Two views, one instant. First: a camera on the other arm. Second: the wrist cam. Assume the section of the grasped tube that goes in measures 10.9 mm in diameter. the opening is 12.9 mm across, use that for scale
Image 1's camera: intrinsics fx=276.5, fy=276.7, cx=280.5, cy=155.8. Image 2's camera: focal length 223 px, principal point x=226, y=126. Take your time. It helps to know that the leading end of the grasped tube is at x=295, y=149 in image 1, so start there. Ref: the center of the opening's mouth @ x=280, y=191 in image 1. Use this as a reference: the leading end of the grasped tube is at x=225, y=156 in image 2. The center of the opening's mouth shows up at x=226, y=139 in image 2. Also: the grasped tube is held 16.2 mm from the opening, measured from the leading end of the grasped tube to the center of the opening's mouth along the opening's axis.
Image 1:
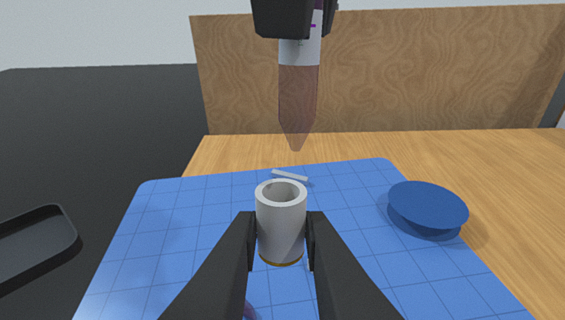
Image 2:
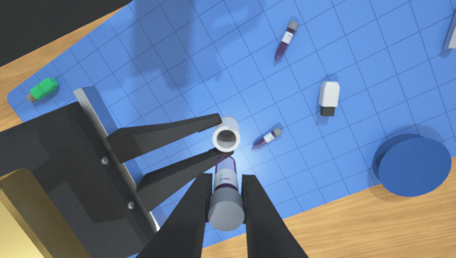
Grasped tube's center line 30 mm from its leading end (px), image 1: x=299, y=44
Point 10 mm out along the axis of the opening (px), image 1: x=280, y=164
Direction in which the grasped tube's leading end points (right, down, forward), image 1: [-0.01, 0.91, 0.41]
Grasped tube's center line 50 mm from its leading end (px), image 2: x=226, y=213
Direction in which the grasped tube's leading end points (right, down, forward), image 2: [-0.01, -0.29, 0.96]
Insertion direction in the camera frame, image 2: [0.02, -0.28, 0.96]
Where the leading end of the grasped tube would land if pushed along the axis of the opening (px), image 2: x=226, y=146
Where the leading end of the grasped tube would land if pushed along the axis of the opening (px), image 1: x=294, y=194

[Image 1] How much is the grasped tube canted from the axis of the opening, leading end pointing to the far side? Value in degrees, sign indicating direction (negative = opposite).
-1

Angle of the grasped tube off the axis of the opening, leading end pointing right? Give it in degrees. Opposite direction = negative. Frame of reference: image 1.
-1

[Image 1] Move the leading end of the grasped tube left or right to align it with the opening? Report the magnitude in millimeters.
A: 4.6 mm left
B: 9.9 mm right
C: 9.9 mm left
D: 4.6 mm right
A

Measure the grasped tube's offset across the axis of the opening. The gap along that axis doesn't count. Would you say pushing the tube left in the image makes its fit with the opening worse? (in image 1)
No

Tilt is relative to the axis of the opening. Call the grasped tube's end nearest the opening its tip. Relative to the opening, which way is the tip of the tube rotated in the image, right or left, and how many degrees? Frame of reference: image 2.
Left, 2 degrees

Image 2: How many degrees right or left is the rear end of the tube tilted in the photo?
2° right.
